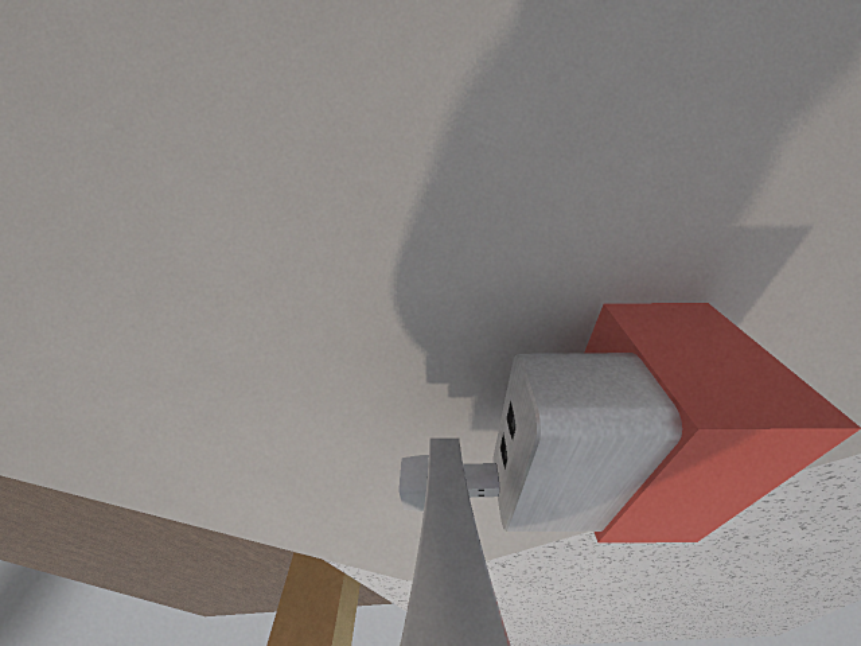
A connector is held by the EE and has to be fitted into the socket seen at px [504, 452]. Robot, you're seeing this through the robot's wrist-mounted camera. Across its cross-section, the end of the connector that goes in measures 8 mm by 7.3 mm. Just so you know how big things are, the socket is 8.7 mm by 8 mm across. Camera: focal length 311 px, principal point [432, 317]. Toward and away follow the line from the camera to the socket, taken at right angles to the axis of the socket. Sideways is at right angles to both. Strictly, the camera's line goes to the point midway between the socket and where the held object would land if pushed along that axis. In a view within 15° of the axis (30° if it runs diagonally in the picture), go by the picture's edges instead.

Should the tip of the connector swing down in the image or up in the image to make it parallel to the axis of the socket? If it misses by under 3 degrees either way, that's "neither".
neither

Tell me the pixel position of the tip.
[497, 480]

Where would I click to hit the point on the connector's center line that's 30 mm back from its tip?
[404, 483]

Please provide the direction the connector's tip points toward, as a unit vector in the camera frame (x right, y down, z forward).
[1.00, -0.05, -0.04]

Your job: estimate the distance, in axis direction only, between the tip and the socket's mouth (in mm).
2.7 mm

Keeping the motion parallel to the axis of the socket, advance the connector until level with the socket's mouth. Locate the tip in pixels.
[506, 480]

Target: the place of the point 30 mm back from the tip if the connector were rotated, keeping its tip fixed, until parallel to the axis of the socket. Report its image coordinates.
[403, 481]

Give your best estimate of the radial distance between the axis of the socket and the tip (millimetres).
8.4 mm
